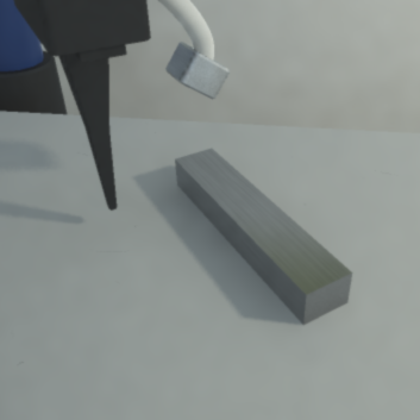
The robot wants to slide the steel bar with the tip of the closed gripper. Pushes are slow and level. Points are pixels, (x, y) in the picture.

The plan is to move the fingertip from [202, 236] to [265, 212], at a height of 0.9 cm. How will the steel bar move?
It slides, and turns clockwise by about 20° (seen from above).
